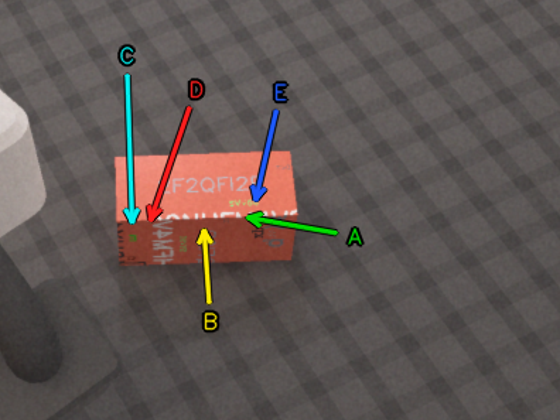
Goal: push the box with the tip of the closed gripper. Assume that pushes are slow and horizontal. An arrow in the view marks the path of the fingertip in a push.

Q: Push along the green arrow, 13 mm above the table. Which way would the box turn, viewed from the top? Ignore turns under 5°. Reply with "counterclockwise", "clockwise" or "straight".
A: straight
